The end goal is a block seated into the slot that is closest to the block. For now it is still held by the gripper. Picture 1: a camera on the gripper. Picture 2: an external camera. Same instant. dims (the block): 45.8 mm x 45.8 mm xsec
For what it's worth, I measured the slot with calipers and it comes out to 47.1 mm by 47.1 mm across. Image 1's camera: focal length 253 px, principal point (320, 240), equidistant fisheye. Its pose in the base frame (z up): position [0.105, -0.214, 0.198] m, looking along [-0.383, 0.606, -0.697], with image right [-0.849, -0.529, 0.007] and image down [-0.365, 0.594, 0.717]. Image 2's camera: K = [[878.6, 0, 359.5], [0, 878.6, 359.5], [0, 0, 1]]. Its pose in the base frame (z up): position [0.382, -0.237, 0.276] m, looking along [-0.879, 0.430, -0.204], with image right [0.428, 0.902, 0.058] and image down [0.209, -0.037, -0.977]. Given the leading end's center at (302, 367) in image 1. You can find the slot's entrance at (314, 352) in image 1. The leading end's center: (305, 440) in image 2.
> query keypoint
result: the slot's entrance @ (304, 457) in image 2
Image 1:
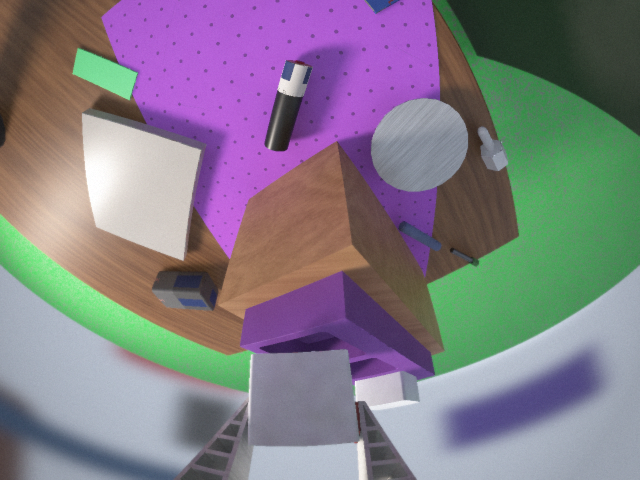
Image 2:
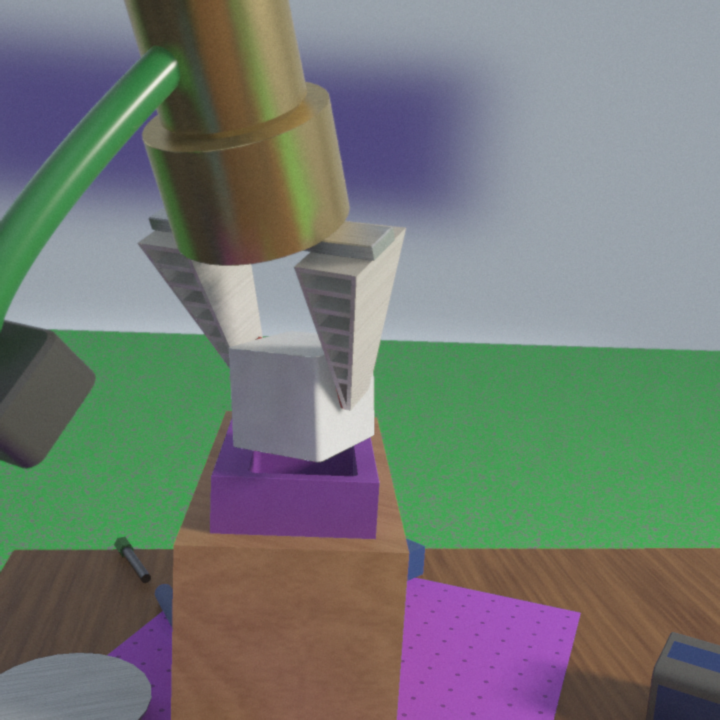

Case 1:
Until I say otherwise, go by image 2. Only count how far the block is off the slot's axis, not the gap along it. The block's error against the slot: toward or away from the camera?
Toward
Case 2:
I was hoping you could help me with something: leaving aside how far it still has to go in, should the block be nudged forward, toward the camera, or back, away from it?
back
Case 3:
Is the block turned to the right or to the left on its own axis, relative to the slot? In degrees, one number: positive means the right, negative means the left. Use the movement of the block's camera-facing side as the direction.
-34
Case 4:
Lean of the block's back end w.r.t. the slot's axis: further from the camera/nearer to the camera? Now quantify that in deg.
0°
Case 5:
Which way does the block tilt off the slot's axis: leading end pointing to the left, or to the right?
right
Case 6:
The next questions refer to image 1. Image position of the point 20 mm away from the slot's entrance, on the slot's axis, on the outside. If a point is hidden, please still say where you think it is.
(314, 385)
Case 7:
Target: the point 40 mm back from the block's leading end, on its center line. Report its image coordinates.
(306, 439)
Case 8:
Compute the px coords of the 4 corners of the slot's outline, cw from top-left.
(256, 347), (324, 330), (368, 353), (307, 367)
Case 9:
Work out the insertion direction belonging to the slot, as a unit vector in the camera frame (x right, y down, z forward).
[-0.01, -0.72, 0.70]
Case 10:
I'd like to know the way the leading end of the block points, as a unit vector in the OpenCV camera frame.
[-0.07, -0.69, 0.72]
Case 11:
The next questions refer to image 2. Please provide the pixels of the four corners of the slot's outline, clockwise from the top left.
(255, 439), (354, 443), (358, 476), (247, 472)
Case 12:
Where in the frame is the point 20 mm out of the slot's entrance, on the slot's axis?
(306, 414)
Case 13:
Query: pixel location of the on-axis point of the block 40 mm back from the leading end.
(302, 350)
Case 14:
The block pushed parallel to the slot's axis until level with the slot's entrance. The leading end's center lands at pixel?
(303, 464)
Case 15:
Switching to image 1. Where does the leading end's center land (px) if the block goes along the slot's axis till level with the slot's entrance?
(303, 347)
